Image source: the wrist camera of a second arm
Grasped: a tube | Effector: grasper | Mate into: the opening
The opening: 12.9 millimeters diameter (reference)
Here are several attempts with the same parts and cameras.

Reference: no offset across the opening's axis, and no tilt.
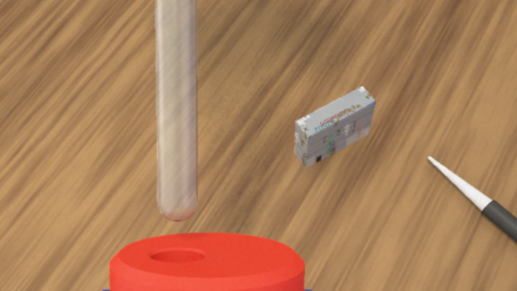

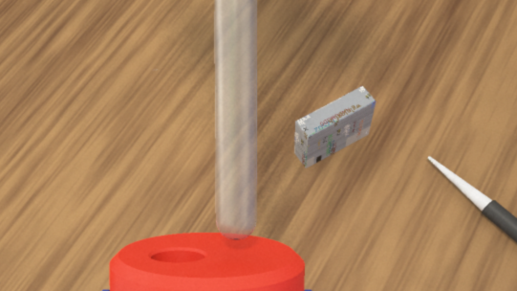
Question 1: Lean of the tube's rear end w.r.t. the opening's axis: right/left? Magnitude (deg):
0 deg
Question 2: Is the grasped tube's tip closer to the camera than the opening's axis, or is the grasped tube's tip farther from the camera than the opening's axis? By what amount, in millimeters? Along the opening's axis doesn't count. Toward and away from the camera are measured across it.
3 mm closer
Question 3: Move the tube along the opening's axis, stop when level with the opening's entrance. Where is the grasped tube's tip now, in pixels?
(236, 257)
